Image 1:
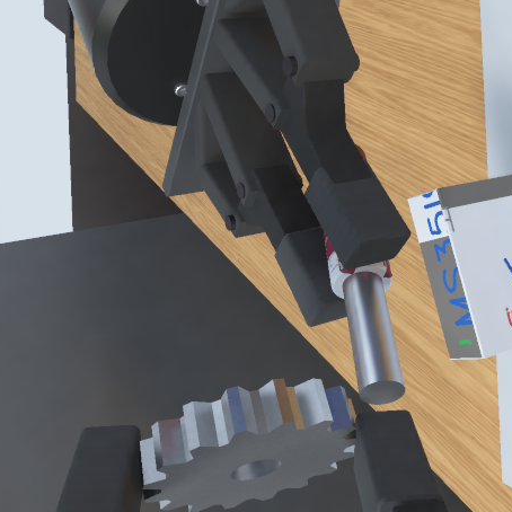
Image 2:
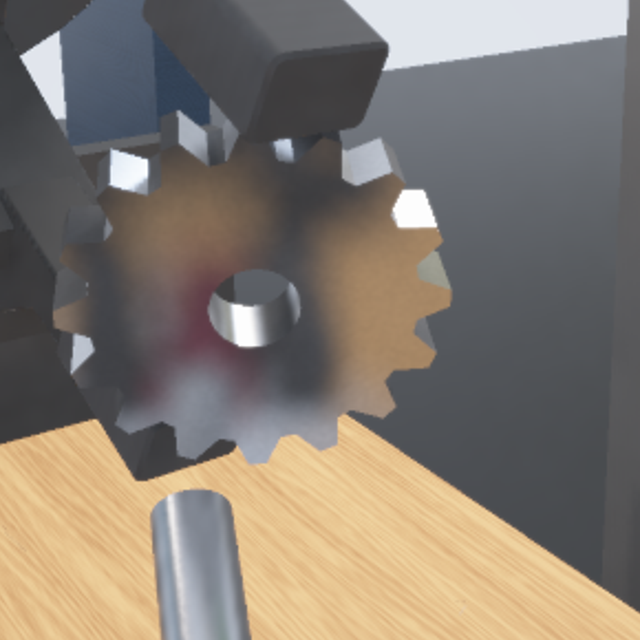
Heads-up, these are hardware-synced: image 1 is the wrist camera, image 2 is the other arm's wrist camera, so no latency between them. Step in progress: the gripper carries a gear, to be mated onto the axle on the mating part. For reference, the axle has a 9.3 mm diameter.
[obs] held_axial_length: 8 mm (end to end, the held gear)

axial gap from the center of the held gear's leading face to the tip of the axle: 0.57 cm
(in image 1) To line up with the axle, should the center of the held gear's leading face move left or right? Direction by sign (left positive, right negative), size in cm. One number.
-2.71
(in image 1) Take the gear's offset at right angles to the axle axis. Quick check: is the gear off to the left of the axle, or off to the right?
It's off to the left.
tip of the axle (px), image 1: (382, 392)
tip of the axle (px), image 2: (191, 515)
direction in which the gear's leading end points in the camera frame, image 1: [-0.25, -0.74, 0.63]
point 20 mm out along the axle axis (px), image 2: (175, 382)
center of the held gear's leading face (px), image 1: (247, 429)
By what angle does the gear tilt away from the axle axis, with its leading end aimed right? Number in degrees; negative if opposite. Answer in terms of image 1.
-9.3
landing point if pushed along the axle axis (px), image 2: (262, 348)
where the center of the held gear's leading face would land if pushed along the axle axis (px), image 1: (247, 402)
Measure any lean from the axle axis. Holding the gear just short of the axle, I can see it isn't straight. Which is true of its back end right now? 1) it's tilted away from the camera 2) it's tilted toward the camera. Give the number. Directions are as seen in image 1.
1
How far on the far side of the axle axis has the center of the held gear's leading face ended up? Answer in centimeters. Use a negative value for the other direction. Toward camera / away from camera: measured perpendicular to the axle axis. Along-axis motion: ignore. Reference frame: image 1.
-0.20
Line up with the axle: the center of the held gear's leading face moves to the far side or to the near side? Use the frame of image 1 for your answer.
far side
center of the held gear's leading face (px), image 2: (254, 308)
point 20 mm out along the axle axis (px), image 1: (401, 494)
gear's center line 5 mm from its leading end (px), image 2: (251, 283)
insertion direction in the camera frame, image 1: [-0.08, -0.67, 0.74]
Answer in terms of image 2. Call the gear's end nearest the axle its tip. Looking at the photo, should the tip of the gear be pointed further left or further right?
It should be pointed further right.
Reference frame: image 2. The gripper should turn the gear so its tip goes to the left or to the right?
So the tip goes to the right.
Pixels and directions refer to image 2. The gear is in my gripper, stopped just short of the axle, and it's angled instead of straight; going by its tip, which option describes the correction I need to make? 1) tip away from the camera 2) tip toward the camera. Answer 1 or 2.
1
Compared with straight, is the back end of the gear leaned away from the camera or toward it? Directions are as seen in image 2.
Away from the camera
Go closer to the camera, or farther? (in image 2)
Farther.
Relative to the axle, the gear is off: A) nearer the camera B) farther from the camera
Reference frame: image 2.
A
